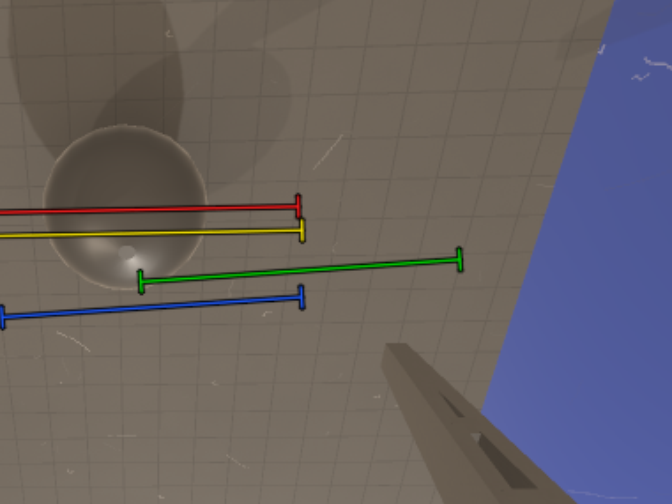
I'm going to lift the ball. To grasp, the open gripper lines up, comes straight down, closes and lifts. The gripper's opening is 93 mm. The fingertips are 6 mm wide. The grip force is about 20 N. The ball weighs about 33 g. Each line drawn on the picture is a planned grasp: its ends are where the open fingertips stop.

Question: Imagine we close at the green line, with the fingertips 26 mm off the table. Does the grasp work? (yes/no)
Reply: no
